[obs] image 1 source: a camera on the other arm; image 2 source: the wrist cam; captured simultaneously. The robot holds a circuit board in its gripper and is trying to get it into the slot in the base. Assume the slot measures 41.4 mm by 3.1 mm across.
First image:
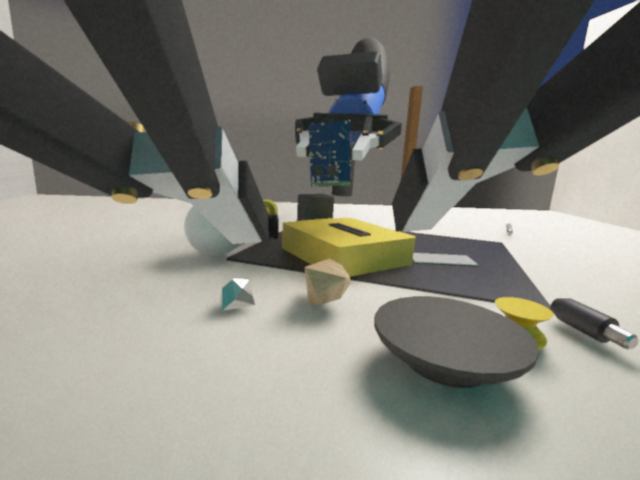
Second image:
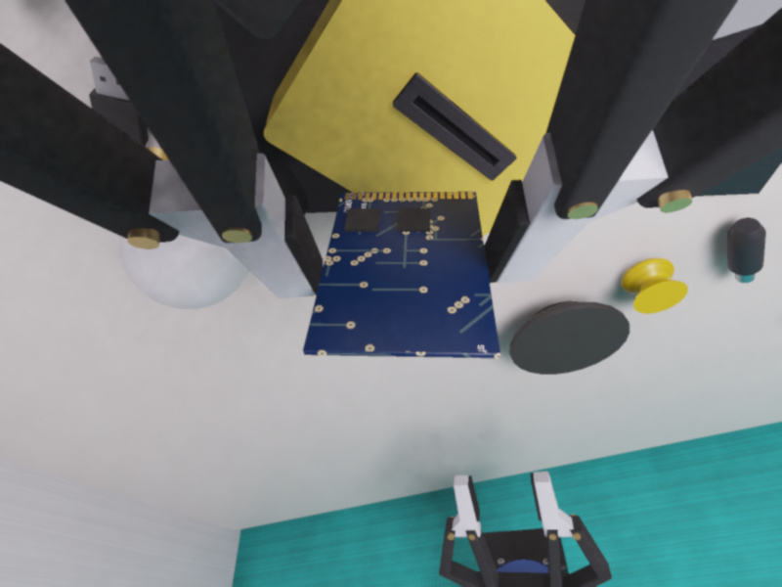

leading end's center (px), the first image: [330, 186]
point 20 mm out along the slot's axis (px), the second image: [467, 164]
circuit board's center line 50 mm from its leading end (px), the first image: [329, 132]

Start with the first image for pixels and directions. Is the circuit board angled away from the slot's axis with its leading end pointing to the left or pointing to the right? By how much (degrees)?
right, 5 degrees

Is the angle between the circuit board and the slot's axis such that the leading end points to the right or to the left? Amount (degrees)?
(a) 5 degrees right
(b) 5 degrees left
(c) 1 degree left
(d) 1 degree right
a
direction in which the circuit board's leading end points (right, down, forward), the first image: [0.03, 0.99, 0.16]
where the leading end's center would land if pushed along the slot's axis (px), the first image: [328, 225]
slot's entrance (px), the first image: [348, 228]

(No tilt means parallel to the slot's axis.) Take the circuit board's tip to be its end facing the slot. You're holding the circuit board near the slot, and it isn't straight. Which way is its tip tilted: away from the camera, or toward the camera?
toward

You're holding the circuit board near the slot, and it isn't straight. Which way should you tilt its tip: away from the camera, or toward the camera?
away
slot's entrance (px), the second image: [458, 133]
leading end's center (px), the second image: [408, 193]

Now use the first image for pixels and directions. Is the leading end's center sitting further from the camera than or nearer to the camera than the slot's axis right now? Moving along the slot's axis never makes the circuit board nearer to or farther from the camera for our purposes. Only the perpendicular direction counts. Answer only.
further
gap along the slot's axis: 0.0386 m
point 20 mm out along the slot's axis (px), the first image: [350, 207]
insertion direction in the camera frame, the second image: [-0.05, -0.75, 0.66]
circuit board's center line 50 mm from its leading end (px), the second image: [401, 320]

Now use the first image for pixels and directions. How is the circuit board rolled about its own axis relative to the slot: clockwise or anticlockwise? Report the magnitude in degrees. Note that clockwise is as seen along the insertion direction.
anticlockwise, 41 degrees
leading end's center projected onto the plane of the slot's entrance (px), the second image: [399, 129]
